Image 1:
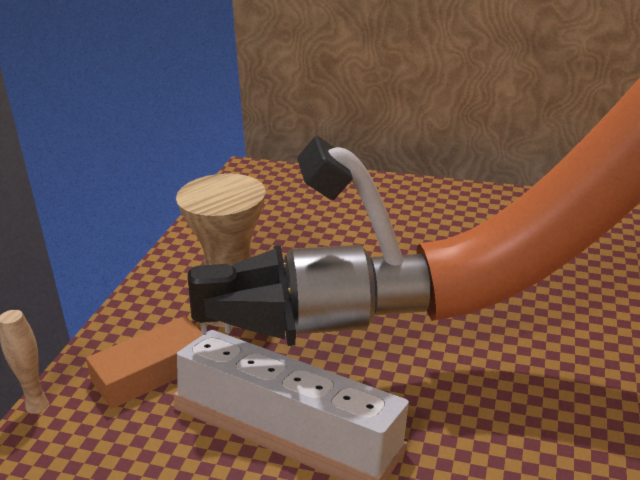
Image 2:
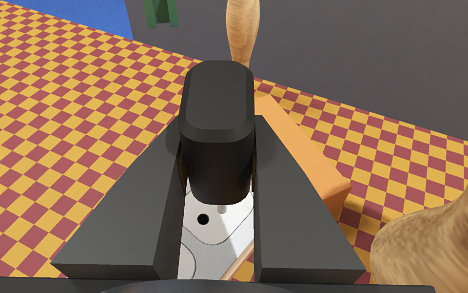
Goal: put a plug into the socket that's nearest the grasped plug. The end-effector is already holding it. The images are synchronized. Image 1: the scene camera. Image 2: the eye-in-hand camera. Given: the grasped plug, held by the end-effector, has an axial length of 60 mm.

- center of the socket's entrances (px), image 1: [216, 349]
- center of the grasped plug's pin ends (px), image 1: [216, 332]
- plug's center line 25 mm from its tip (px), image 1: [214, 308]
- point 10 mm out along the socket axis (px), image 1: [216, 338]
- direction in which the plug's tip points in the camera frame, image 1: [-0.02, 0.84, 0.54]
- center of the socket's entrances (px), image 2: [216, 205]
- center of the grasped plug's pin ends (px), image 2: [223, 191]
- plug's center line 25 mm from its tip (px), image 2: [221, 158]
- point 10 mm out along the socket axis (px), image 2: [218, 196]
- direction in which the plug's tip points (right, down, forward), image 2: [0.00, 0.63, 0.78]
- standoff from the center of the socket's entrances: 14.5 mm
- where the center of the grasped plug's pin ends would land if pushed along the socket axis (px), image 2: [219, 204]
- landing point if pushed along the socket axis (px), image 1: [216, 348]
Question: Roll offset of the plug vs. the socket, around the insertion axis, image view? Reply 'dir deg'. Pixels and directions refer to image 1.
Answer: ccw 38
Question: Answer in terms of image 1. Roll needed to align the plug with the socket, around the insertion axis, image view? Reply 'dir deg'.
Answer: cw 38
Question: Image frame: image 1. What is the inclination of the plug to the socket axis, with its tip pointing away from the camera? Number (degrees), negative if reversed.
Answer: 9
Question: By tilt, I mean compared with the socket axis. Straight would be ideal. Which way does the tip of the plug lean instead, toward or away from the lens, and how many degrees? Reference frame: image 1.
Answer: Away from the lens, 9°
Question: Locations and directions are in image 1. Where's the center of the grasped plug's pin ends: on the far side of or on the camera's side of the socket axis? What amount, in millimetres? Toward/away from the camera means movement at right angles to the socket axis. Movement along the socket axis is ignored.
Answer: 1.3 mm to the far side
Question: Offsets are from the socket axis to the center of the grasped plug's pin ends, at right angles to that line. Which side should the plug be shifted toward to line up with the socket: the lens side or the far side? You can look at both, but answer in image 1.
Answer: the lens side
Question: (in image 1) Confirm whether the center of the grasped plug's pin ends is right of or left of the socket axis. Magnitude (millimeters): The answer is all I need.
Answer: 0.7 mm left
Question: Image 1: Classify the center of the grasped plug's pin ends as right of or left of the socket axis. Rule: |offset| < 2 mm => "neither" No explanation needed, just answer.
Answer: neither
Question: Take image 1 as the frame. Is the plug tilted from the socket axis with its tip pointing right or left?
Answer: right
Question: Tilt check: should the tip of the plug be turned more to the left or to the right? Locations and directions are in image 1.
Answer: left
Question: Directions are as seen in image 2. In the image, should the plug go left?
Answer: Yes
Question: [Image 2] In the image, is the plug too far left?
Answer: No
